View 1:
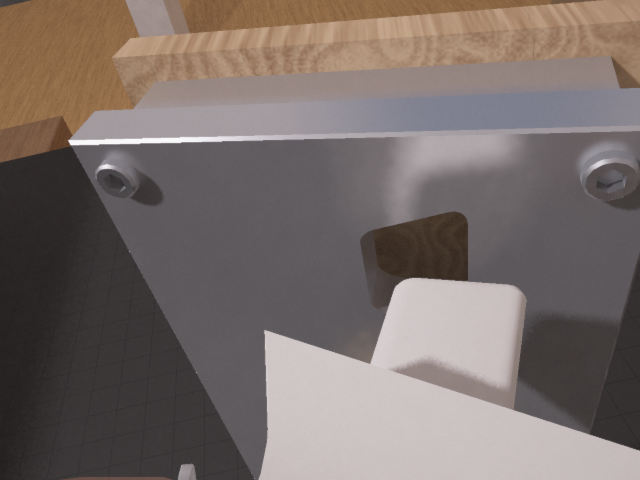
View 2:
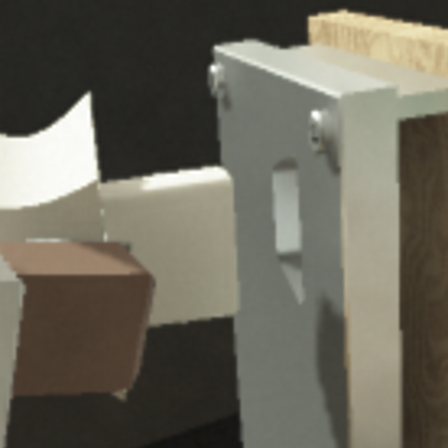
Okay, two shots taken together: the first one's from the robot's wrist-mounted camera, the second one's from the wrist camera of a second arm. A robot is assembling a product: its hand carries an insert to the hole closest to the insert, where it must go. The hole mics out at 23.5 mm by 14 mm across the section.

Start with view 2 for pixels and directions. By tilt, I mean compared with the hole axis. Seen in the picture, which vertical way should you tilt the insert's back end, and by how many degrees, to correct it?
Down, 1.6°
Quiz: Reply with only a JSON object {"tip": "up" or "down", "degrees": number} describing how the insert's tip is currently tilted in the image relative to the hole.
{"tip": "down", "degrees": 1.6}
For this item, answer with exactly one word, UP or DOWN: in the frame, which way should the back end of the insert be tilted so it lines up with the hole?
DOWN
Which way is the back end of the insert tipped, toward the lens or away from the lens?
Away from the lens
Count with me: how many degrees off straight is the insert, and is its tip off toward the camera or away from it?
6.6 degrees, toward the camera.
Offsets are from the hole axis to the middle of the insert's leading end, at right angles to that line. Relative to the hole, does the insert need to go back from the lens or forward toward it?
Back from the lens, 5 mm.
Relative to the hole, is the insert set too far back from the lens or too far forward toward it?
Too far forward toward the lens, 5 mm.
